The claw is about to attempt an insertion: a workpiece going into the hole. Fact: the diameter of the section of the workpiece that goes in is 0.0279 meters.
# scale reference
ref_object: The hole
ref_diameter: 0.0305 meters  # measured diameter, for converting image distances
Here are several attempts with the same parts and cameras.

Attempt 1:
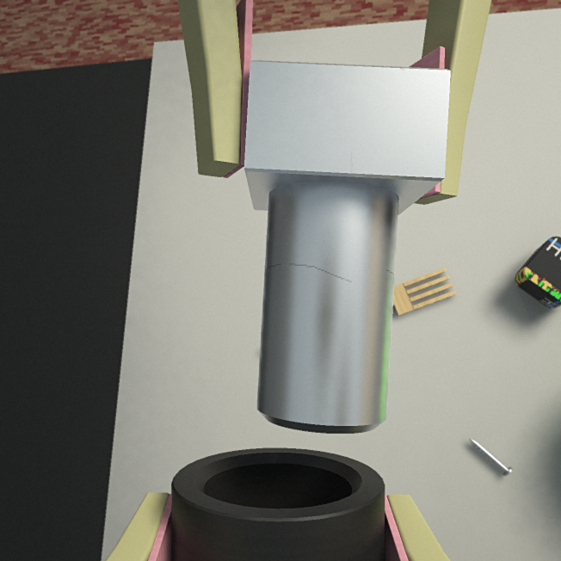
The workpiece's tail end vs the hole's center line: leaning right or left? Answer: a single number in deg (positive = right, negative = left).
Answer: 3
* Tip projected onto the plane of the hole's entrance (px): (320, 468)

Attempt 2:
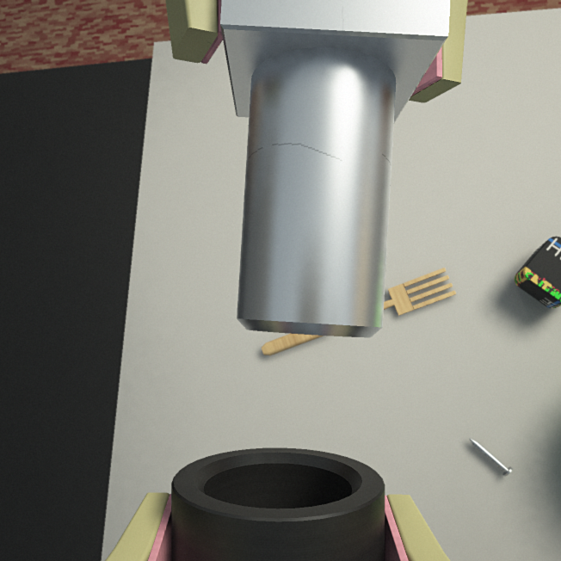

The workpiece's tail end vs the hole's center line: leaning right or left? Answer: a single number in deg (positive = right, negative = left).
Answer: 3
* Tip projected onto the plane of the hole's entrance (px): (308, 488)

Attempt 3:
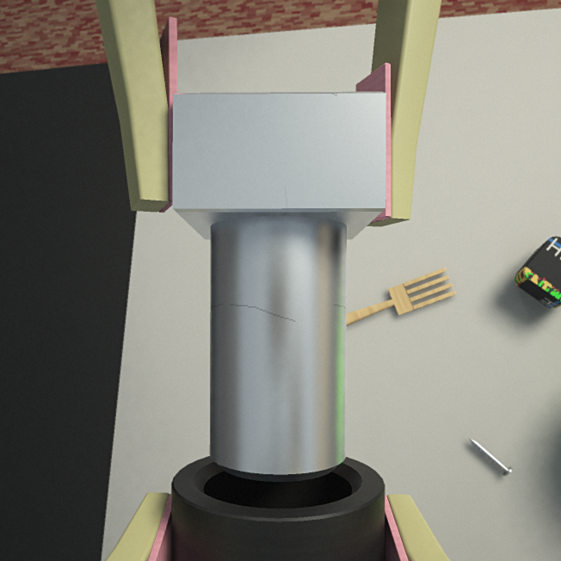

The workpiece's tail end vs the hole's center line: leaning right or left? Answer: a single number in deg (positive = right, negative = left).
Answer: 0
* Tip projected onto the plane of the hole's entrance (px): (277, 476)

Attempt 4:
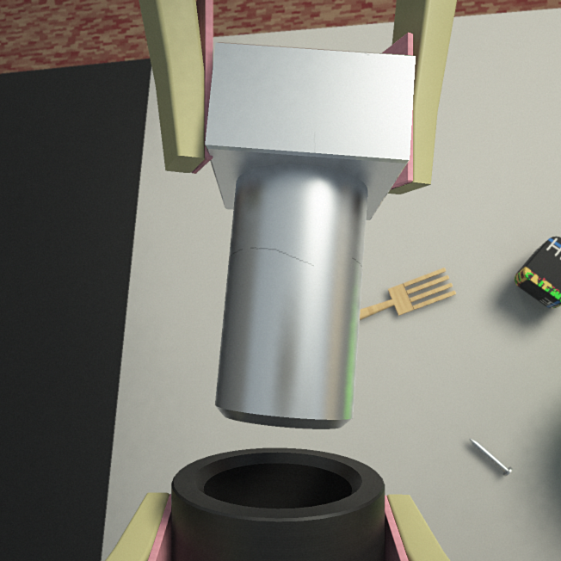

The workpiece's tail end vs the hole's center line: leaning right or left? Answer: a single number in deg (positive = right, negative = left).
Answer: 5
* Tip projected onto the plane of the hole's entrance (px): (282, 480)
